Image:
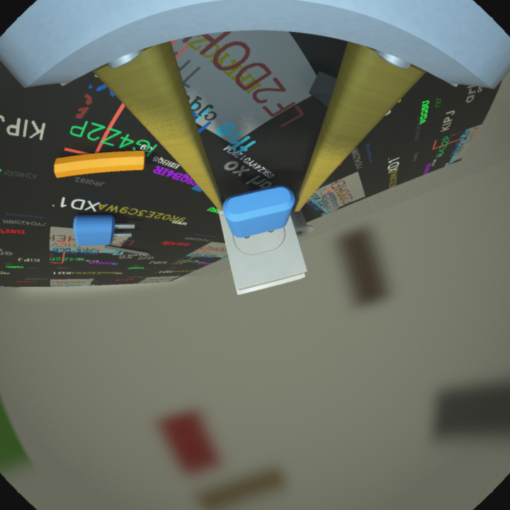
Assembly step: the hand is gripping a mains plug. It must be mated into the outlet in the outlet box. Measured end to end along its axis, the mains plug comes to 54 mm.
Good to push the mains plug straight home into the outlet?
Yes. It's lined up and straight, so push it straight in.
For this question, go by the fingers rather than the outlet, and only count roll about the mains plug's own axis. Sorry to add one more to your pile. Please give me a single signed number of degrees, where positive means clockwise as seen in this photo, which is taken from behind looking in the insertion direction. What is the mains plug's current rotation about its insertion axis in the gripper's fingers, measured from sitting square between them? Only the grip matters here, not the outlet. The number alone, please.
-15
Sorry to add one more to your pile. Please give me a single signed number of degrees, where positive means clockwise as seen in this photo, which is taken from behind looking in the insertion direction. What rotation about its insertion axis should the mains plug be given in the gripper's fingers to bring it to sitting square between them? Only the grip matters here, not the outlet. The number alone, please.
15
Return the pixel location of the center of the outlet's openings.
(258, 232)
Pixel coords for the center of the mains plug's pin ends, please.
(258, 232)
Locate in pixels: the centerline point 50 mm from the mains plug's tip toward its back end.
(259, 203)
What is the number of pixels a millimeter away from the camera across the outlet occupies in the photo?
1.2
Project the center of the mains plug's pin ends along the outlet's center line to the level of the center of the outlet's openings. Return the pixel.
(258, 232)
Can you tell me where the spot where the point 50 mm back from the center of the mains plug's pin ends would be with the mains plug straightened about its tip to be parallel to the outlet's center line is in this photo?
(258, 203)
